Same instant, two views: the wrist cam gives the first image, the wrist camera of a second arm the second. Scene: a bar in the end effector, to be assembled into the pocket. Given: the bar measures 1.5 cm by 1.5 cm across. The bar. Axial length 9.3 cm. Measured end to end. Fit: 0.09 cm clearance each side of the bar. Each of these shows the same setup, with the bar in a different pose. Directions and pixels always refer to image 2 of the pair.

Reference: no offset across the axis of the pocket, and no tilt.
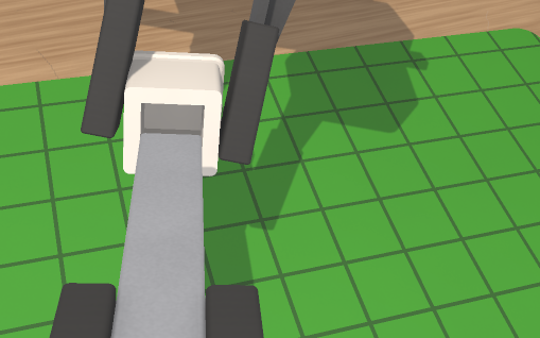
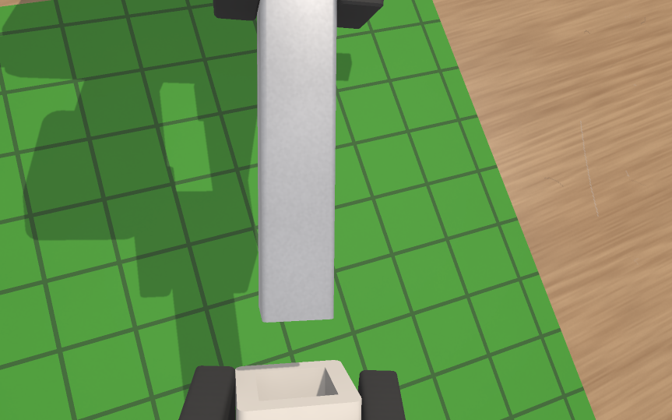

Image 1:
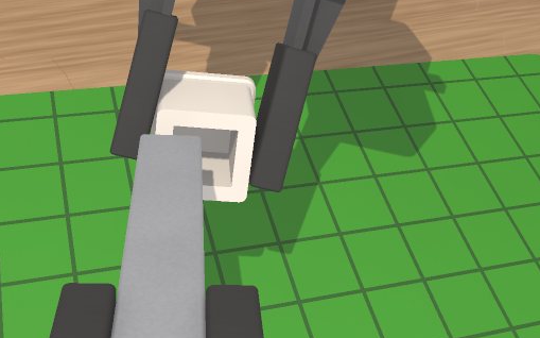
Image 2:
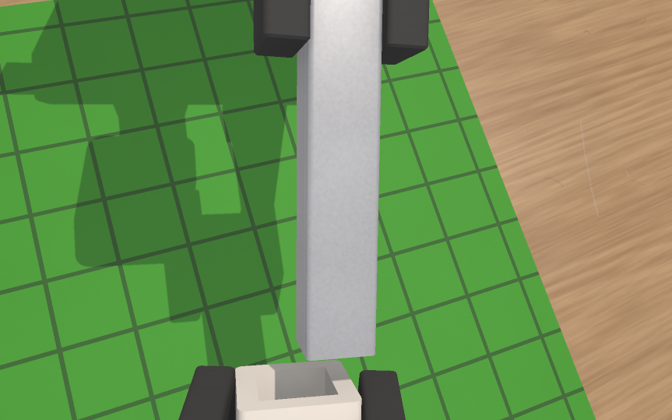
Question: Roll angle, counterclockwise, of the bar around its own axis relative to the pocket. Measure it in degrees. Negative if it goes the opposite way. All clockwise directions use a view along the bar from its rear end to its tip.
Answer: +2
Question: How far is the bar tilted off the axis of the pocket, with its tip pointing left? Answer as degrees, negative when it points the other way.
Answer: 0
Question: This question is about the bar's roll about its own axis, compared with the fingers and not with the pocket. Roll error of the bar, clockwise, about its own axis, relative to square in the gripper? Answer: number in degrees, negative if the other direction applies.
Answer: 0

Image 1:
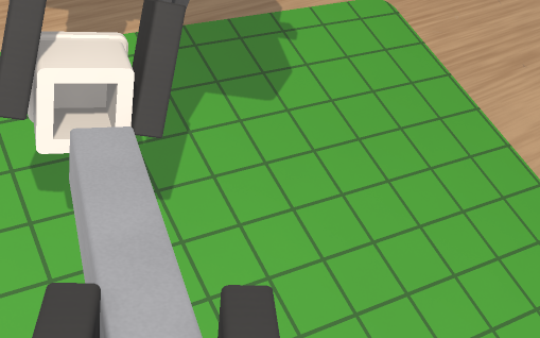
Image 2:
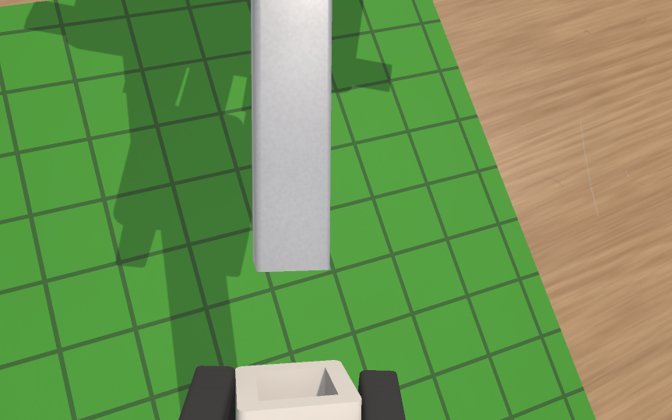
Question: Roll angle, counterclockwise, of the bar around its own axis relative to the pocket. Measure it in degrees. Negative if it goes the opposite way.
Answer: +1
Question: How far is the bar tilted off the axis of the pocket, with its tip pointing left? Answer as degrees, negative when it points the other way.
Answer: 0

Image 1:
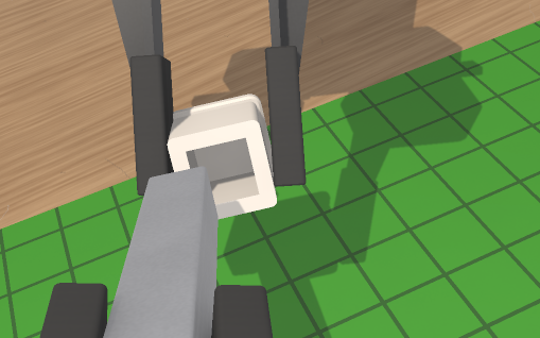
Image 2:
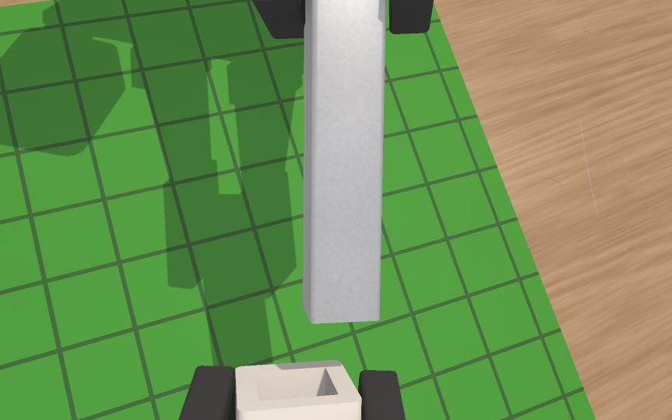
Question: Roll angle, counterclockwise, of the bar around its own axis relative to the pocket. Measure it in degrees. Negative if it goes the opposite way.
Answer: -1
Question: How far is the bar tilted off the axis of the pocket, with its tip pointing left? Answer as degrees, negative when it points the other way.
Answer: 0

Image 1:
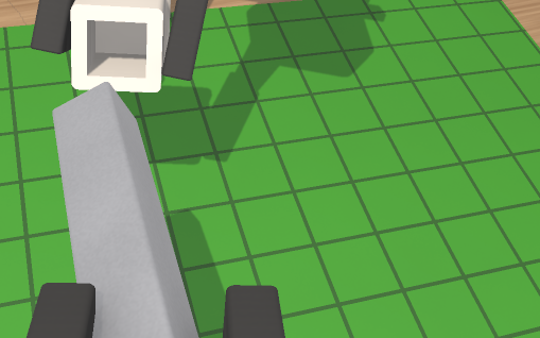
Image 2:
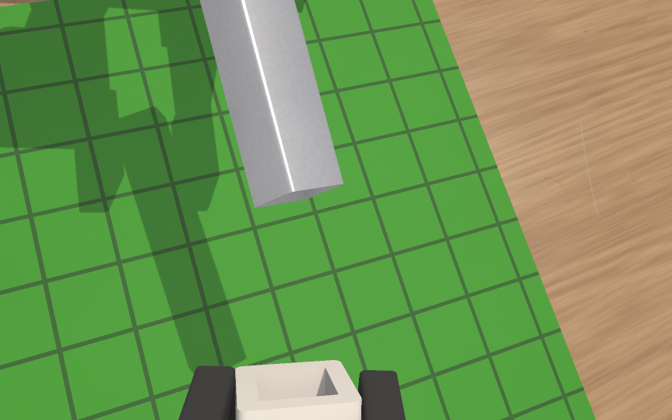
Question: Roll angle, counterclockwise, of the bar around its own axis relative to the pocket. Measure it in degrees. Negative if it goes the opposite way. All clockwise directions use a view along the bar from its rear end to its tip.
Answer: +30
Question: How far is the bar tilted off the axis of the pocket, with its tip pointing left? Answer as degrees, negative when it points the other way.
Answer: -15
